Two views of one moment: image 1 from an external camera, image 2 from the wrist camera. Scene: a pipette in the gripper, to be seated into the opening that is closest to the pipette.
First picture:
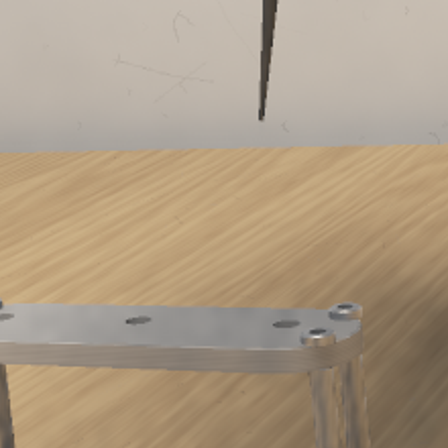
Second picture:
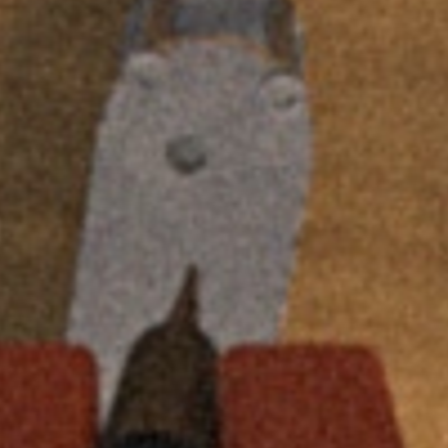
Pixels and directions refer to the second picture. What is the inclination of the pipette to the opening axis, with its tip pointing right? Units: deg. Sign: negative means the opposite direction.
+1
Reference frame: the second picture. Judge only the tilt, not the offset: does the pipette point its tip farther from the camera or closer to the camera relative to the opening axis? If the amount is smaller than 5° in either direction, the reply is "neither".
farther
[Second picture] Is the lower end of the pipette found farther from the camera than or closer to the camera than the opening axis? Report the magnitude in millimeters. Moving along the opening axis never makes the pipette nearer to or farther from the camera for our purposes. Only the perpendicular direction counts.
0 mm
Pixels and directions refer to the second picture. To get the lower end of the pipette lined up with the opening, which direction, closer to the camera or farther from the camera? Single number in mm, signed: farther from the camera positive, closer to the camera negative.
0
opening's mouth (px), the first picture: [286, 324]
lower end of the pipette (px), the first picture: [261, 120]
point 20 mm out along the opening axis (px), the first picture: [277, 230]
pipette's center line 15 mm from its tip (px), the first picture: [266, 48]
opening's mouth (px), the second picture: [185, 153]
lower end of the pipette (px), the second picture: [193, 268]
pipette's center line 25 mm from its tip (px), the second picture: [185, 310]
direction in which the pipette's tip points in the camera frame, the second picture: [0.05, -0.06, 1.00]
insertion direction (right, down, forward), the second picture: [0.05, -0.24, 0.97]
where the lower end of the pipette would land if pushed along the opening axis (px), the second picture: [203, 157]
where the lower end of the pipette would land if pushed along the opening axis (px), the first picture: [282, 327]
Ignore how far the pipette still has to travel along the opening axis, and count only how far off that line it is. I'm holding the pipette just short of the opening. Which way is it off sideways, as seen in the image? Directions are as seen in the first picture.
Left.
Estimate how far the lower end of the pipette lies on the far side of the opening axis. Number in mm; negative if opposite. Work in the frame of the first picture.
-2
